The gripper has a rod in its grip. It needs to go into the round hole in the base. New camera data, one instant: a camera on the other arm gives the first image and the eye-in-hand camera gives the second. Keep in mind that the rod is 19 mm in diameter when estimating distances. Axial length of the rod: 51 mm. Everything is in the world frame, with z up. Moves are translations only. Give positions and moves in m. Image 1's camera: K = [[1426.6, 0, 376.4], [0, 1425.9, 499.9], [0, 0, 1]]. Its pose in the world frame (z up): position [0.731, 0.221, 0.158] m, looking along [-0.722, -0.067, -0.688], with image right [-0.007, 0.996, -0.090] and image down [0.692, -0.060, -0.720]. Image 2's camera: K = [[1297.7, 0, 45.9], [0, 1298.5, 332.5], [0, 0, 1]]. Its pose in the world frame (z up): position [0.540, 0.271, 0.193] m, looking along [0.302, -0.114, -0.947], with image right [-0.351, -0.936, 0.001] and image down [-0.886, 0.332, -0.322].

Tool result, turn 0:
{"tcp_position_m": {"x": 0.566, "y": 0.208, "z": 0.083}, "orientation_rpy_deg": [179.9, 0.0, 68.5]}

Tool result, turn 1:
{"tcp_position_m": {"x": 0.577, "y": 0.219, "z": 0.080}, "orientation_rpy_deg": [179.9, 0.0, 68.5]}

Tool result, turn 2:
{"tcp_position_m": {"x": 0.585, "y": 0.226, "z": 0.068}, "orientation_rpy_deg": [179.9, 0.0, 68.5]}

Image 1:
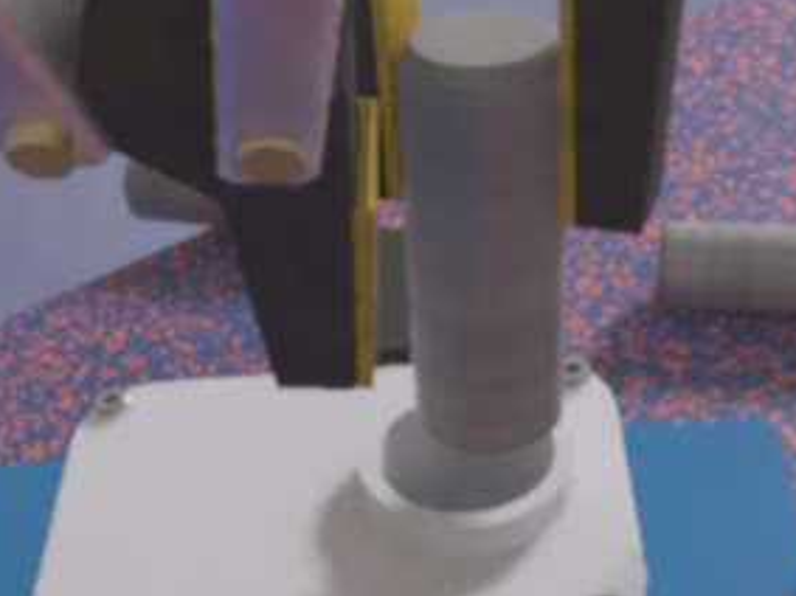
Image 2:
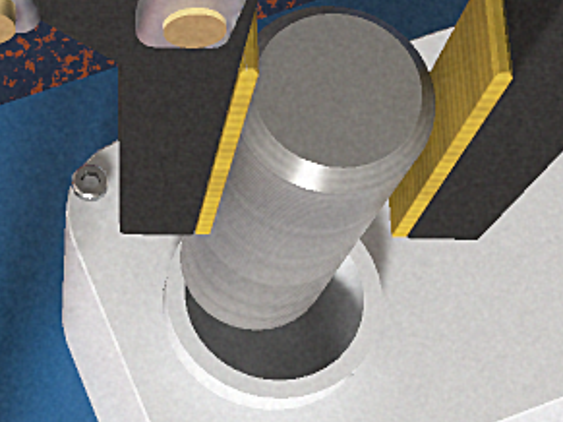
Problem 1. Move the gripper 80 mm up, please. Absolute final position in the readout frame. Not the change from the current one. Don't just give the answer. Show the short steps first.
Now at {"x": 0.585, "y": 0.226, "z": 0.068}
Move by {"x": 0.000, "y": 0.000, "z": 0.080}
x: 0.585 + 0.000 = 0.585
y: 0.226 + 0.000 = 0.226
z: 0.068 + 0.080 = 0.148
Answer: {"x": 0.585, "y": 0.226, "z": 0.148}

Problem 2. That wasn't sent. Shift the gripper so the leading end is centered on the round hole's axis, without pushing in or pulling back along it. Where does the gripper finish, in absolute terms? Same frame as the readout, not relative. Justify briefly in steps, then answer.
Now at {"x": 0.585, "y": 0.226, "z": 0.068}
Move by {"x": -0.003, "y": -0.003, "z": 0.000}
x: 0.585 - 0.003 = 0.582
y: 0.226 - 0.003 = 0.223
z: 0.068 + 0.000 = 0.068
Answer: {"x": 0.582, "y": 0.223, "z": 0.068}
